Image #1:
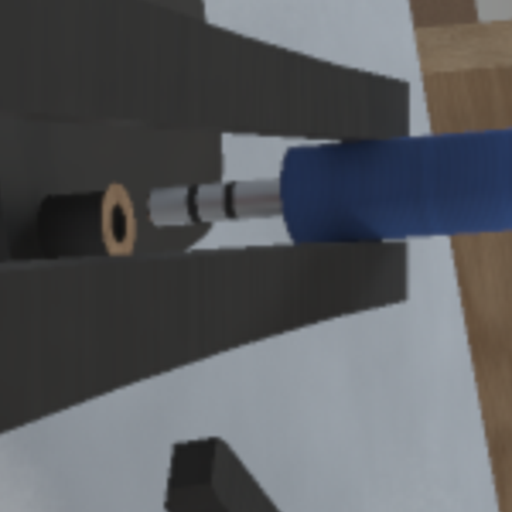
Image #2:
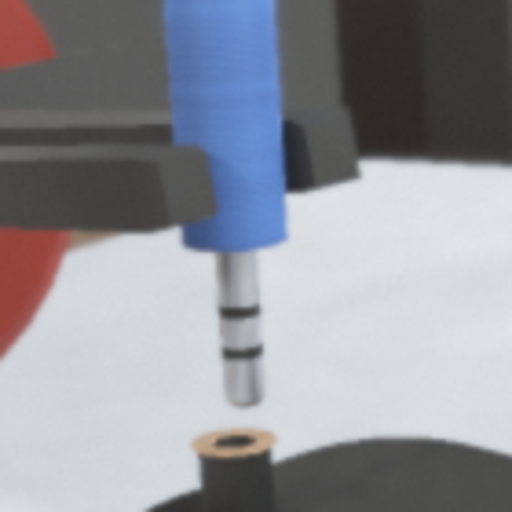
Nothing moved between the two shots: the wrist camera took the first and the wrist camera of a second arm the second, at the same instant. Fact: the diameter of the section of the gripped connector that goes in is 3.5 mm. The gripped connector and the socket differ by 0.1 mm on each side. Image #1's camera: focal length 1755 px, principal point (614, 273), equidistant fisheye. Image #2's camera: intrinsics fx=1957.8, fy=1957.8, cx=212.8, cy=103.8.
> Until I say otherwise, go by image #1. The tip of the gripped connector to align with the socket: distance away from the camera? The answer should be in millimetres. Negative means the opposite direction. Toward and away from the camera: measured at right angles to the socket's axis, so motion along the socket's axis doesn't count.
-0.4

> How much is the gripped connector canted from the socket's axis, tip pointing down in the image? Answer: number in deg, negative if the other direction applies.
0
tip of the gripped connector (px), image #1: (150, 207)
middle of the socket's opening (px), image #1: (118, 223)
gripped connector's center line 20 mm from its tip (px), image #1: (359, 191)
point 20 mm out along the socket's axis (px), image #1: (323, 207)
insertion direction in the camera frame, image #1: [-0.99, 0.06, 0.13]
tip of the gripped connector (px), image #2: (245, 403)
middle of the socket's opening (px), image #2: (234, 442)
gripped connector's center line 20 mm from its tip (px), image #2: (230, 169)
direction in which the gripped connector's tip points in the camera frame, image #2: [0.07, 0.99, 0.15]
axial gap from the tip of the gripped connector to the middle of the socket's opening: 3.3 mm
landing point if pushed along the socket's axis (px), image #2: (248, 440)
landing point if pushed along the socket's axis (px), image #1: (118, 210)
